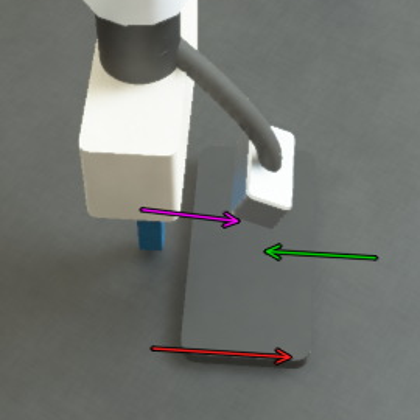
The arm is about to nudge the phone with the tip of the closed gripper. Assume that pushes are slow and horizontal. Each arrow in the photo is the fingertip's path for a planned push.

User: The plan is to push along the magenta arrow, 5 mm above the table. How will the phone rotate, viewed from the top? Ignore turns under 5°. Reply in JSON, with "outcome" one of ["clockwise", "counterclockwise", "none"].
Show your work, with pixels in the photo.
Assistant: The push goes from (142, 209) to (237, 221).
In the photo, it goes mostly right.
The center of mass is at (251, 250).
The push's line passes above the center of mass.
Pushing right, above the center of mass, turns it clockwise.
Answer: {"outcome": "clockwise"}
